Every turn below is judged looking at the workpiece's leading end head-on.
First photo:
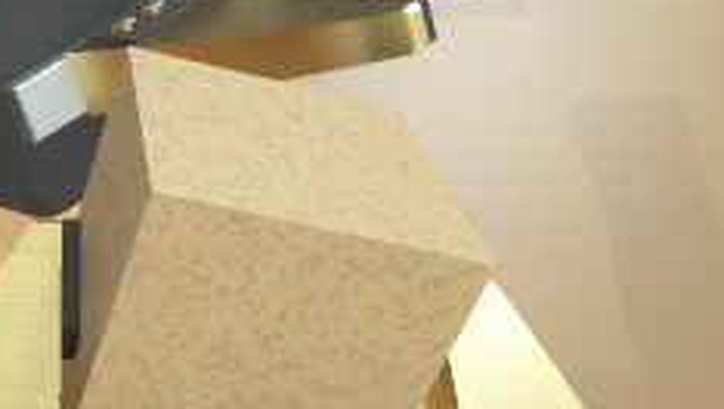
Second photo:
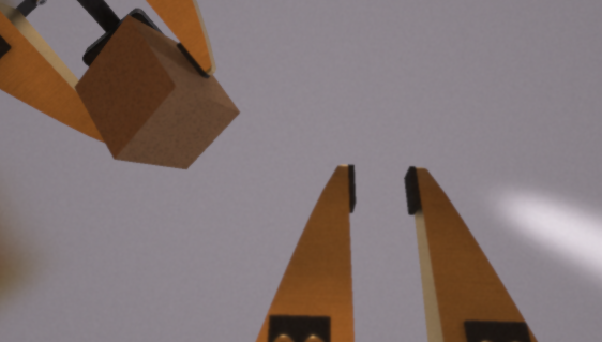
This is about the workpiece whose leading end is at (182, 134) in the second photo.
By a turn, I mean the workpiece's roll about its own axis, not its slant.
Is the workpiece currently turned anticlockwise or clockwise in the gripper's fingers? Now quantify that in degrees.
12° anticlockwise
